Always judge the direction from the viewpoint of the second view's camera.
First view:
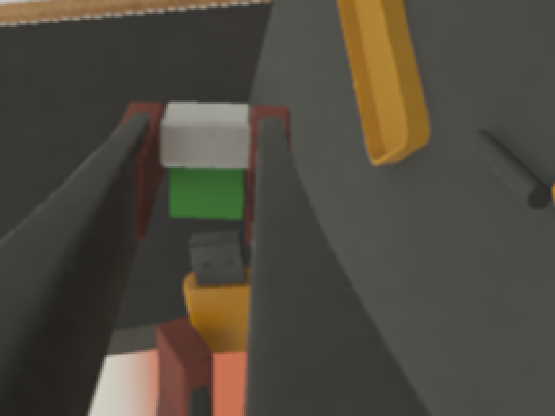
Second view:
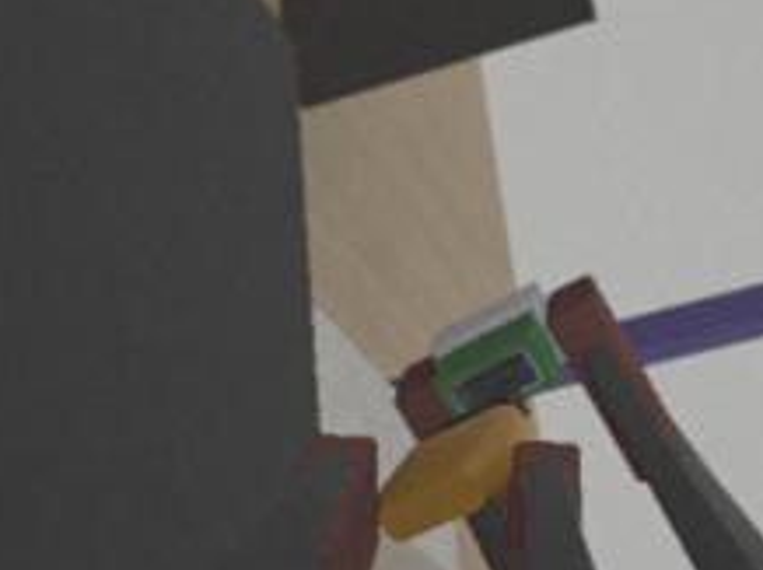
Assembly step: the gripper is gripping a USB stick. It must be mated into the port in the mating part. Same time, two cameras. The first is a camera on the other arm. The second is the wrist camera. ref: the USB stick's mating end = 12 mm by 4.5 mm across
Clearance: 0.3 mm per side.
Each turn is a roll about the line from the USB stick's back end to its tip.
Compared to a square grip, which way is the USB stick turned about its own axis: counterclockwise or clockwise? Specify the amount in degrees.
30° counterclockwise
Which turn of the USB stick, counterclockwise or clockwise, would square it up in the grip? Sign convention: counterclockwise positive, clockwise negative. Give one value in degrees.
-30
